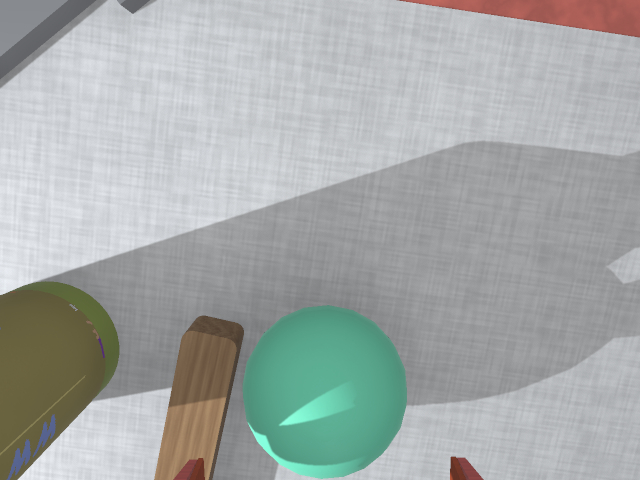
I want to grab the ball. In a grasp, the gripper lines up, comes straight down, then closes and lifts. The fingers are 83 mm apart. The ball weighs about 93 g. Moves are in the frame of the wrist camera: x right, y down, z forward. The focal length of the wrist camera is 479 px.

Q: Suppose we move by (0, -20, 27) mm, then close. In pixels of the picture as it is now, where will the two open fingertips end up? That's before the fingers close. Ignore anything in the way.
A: (220, 389) and (430, 388)

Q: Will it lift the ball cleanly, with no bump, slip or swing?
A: Yes

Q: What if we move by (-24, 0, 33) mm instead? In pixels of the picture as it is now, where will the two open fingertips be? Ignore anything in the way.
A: (166, 435) and (369, 433)
